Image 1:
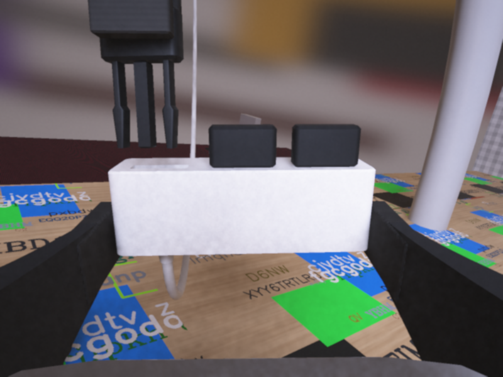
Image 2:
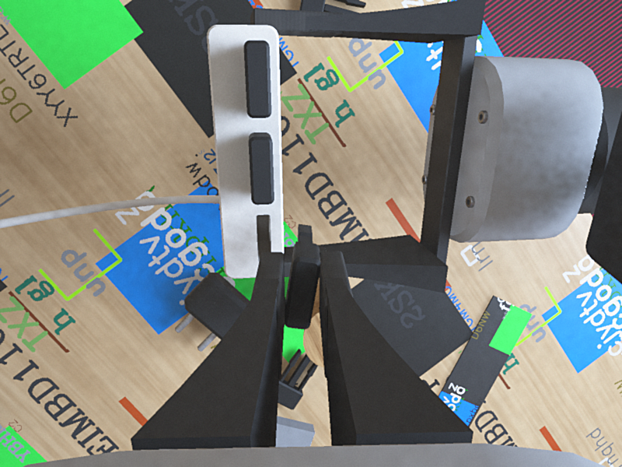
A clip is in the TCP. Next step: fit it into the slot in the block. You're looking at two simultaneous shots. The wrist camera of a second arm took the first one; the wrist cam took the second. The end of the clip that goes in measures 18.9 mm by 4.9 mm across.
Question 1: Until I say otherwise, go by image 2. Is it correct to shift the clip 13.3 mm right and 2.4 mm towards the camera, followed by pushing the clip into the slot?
Not yet. That move goes the wrong way. Tilt the clip's back end 6 deg right, pivoting on its leading end. Turn it 9 deg counterclockwise, as seen from its back end. Shift the clip 13.3 mm left and 2.4 mm towards the camera. Then slide it straight in.

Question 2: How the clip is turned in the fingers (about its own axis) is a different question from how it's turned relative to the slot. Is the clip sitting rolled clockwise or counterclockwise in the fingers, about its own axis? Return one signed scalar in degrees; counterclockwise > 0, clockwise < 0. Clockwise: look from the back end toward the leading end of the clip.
-9

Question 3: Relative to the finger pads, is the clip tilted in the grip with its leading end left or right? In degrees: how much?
0 deg
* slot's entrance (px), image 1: (160, 166)
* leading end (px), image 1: (147, 147)
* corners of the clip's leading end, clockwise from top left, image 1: (117, 148), (124, 147), (177, 147), (172, 148)
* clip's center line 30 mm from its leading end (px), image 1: (142, 42)
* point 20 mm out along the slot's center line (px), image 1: (155, 107)
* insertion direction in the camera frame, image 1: [0.00, 0.96, 0.28]
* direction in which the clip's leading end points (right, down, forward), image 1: [0.00, 0.98, 0.18]
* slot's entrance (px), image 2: (264, 238)
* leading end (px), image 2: (301, 246)
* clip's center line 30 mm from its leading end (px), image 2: (301, 282)
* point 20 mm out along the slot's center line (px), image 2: (265, 258)
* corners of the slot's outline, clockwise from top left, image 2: (255, 214), (270, 214), (271, 261), (258, 262)
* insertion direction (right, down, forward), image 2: [-0.13, -0.33, 0.94]
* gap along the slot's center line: 8.9 mm
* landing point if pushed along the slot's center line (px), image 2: (299, 238)
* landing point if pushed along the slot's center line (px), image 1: (150, 176)

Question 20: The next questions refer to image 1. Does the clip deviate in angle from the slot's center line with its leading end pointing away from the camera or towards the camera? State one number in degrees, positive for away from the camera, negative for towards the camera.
-6

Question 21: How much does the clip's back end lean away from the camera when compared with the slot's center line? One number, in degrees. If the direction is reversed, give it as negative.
+6

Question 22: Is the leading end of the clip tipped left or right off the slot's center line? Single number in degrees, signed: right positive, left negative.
-1
